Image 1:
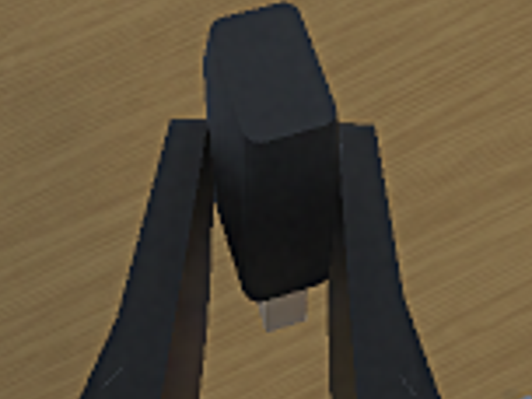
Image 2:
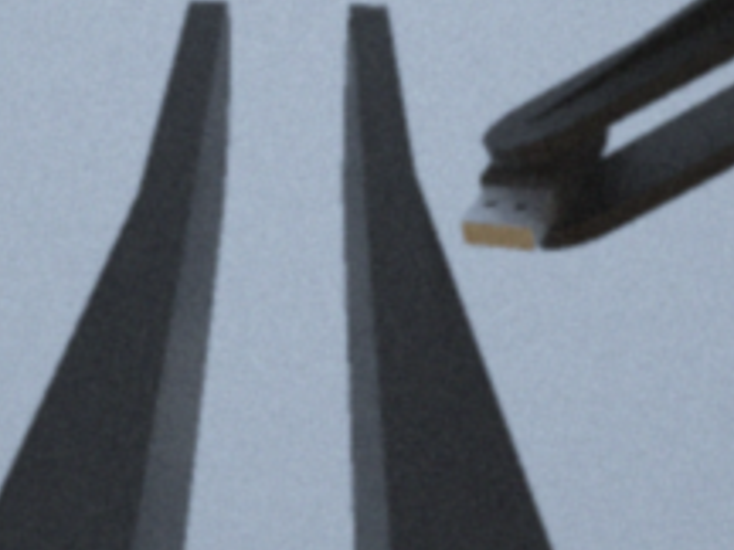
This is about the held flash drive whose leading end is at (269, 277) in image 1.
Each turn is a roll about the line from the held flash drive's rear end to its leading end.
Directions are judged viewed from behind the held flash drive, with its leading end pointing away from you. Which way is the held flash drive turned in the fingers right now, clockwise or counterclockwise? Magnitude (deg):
Counterclockwise, 19°

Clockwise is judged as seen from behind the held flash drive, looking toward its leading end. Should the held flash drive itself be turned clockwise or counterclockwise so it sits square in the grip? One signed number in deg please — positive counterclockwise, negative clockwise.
-19

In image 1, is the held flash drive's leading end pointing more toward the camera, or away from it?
Away
